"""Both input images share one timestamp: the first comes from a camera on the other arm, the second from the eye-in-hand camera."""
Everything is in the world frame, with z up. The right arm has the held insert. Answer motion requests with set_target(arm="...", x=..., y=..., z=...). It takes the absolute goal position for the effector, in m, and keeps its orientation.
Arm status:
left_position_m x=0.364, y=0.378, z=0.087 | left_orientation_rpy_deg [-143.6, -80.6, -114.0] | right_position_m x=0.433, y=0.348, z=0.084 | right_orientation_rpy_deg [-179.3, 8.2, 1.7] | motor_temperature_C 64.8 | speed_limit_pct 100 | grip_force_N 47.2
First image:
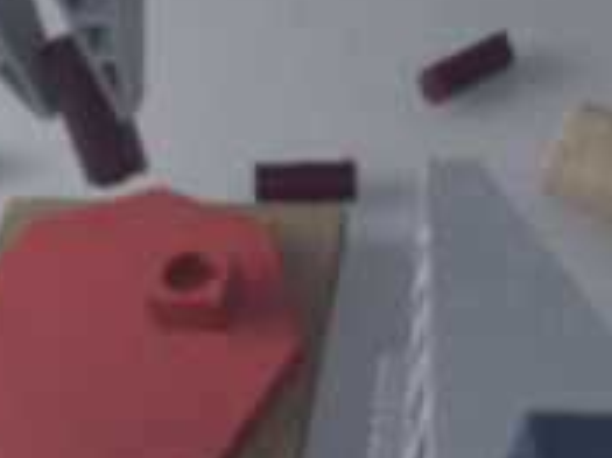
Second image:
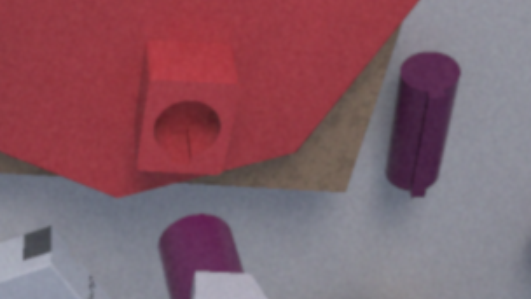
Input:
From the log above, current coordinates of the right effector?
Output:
x=0.433, y=0.348, z=0.084

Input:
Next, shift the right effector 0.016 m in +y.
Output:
set_target(arm="right", x=0.433, y=0.364, z=0.084)
